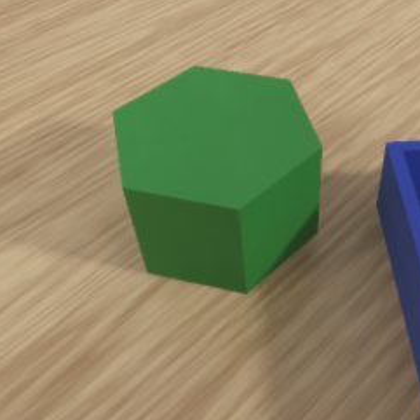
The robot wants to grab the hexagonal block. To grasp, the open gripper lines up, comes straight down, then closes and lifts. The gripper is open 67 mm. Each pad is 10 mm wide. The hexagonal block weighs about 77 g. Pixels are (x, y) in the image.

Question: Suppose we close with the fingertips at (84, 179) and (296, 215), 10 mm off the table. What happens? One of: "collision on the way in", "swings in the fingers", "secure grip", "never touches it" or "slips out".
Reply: collision on the way in
